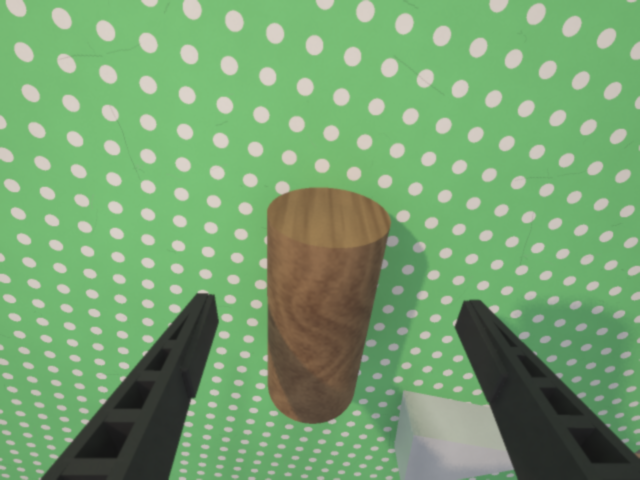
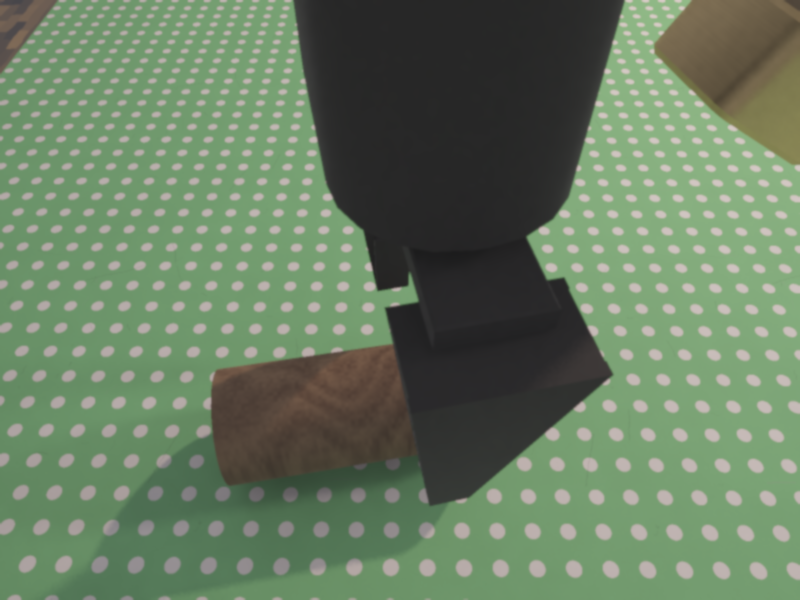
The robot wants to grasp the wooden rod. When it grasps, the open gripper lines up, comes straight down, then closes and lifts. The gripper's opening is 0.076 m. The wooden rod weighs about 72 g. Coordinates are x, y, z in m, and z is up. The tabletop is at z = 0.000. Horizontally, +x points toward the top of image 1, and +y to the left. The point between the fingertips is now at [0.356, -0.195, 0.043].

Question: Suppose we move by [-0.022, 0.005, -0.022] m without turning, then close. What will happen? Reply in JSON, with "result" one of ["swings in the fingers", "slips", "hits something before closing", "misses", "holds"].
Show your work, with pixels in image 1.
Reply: Open fingertips: [225, 308] and [415, 313]
Their height above the table: 0.021 m
Way in: clear.
The fingers overlap it by 0.020 m from their tips.
Width at the pads: 0.040 m
Once gripped, the pads press on it about 5° from head-on.
Weight: about 72 g
Center of mass: [318, 311], 0.001 m horizontally from the middle of where it's gripped
The pads can hold that.
Answer: {"result": "holds"}
